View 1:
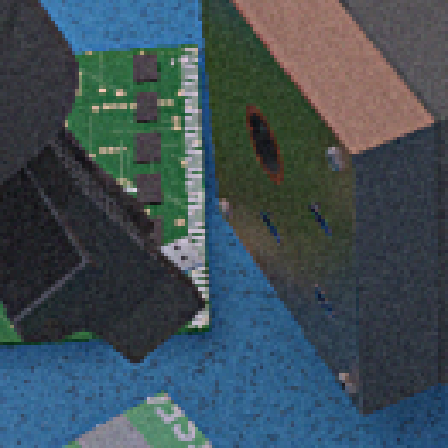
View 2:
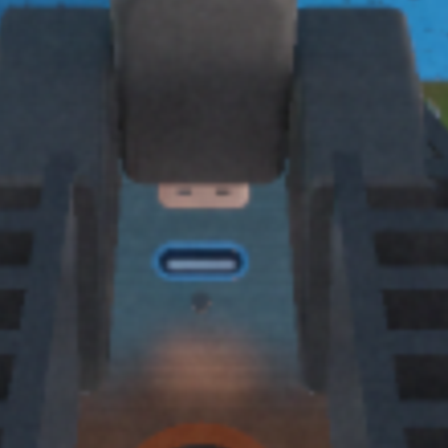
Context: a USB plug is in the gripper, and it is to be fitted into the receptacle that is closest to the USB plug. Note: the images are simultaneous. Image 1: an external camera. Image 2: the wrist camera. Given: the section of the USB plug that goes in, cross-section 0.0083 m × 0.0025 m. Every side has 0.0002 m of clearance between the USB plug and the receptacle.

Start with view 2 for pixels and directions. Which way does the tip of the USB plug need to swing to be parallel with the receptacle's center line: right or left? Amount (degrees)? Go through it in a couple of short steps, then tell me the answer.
Tip at [203, 196]
30 mm back along its center line: [203, 25]
If it were straight, that would be at [206, 24]
The difference has a component of 2.7 px left
At about 12.36 px/mm, that's 2.7 / 12.36 = 0.2 mm
Its rear end leans asin(0.2 / 30) = 0° that way
=> 0 degrees
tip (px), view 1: [195, 251]
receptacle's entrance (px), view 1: [271, 227]
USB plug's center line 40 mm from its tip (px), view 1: [19, 322]
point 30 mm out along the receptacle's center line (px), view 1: [142, 278]
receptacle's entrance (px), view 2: [200, 261]
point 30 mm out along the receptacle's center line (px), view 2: [202, 114]
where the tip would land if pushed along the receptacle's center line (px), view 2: [202, 277]
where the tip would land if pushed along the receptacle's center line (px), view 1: [270, 221]
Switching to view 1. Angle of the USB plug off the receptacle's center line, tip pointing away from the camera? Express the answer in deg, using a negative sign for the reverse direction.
0
